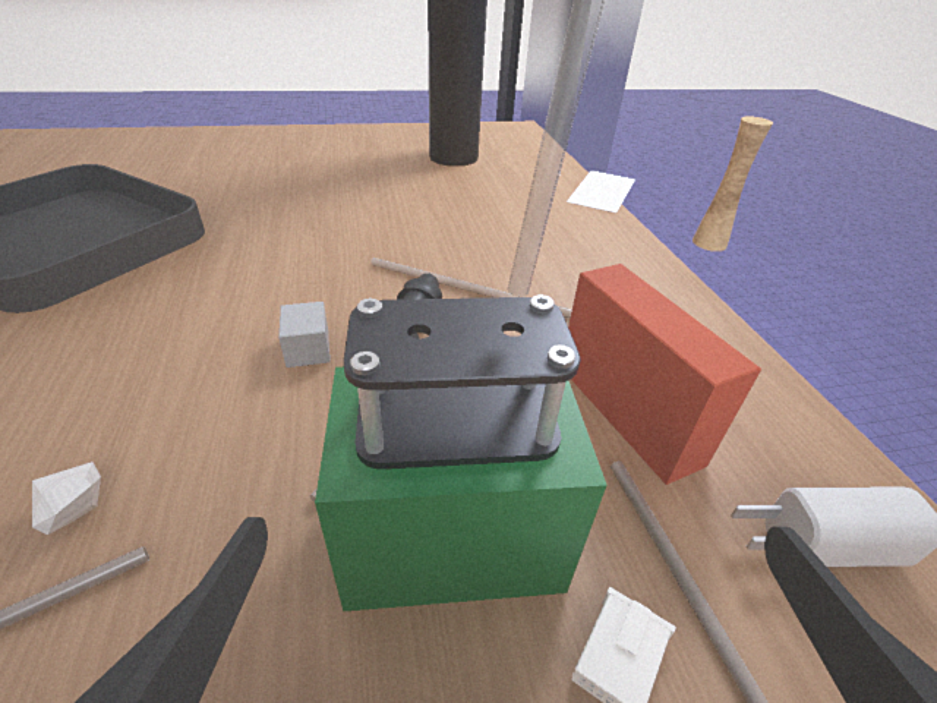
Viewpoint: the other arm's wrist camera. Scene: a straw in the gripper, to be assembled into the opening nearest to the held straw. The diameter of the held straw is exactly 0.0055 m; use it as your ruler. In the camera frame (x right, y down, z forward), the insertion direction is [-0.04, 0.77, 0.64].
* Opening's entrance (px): (512, 329)
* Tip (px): (517, 291)
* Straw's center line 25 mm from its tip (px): (541, 195)
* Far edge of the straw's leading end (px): (518, 285)
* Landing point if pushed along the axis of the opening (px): (513, 326)
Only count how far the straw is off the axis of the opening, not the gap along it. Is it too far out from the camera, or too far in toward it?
Too far out from the camera, 1 mm.
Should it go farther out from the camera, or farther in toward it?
Farther in toward the camera, 1 mm.
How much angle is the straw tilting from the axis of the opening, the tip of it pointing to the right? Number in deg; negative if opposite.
-6
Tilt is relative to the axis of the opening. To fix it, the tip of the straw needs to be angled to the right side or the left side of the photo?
It needs to be angled to the right side.
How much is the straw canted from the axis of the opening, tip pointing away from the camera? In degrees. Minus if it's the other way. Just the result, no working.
-3
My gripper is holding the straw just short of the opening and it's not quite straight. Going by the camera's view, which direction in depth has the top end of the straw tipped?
Away from the camera
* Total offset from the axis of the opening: 0.1 cm
